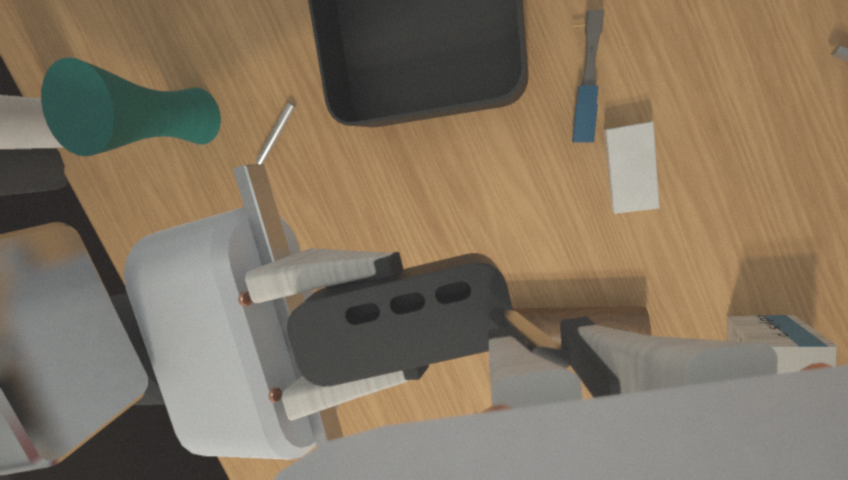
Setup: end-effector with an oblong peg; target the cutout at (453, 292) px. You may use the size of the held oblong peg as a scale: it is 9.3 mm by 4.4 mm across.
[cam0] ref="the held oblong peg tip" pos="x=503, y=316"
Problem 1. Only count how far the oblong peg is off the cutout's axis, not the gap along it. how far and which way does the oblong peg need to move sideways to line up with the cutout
12 mm left

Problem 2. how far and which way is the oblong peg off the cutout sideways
12 mm right

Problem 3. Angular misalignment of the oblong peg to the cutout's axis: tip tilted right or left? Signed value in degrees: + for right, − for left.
-9.8

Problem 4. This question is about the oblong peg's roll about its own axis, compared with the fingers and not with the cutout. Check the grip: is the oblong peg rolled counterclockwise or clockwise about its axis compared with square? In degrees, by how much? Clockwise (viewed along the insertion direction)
clockwise, 18.7 degrees

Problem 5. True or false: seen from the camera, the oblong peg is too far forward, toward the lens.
False

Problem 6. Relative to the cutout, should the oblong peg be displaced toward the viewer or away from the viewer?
Toward the viewer

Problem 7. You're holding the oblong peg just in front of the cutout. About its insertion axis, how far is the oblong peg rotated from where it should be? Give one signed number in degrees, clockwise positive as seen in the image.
+25.1°

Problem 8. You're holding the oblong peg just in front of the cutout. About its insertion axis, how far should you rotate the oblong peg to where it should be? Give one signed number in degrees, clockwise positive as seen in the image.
-25.1°

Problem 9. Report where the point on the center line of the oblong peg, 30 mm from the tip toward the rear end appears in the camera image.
x=548, y=355

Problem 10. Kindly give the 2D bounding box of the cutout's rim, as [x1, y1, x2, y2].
[435, 281, 471, 304]

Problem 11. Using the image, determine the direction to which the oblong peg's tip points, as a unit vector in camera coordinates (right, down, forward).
[-0.13, -0.10, 0.99]

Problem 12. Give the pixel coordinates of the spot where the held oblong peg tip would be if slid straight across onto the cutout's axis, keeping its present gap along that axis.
x=453, y=295

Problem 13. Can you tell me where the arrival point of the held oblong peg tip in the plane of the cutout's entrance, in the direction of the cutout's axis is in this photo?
x=502, y=313

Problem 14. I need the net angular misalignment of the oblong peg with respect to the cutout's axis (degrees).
9.8 degrees
